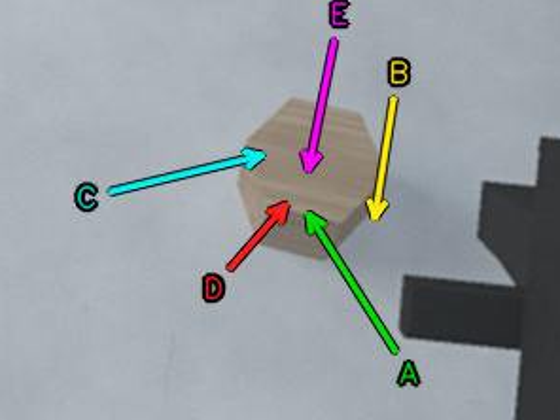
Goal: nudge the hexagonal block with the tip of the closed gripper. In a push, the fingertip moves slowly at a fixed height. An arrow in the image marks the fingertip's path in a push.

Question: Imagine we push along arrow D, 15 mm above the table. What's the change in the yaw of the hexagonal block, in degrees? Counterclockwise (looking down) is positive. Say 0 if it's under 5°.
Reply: 0
